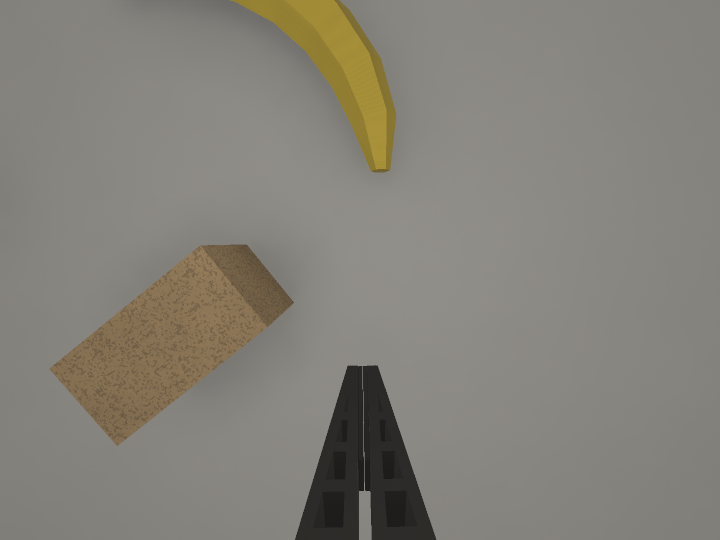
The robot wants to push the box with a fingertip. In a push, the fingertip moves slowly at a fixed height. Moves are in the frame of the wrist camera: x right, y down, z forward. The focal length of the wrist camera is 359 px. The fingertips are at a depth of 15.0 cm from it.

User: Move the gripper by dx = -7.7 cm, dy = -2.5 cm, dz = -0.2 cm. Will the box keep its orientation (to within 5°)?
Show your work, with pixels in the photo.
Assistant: The push goes from [362, 379] to [175, 319].
In the photo, it goes mostly left.
The center of mass is at [191, 330]. Projected to the push's height, it's at [180, 336].
The push's line passes above the center of mass.
Pushing left, above the center of mass, turns it counterclockwise.
Answer: No.

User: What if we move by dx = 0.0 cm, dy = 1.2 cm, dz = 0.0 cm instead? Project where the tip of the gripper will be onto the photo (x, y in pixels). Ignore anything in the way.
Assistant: [362, 408]

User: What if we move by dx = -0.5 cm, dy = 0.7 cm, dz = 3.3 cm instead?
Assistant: [351, 373]

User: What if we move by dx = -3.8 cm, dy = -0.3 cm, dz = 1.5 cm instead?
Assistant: [280, 363]
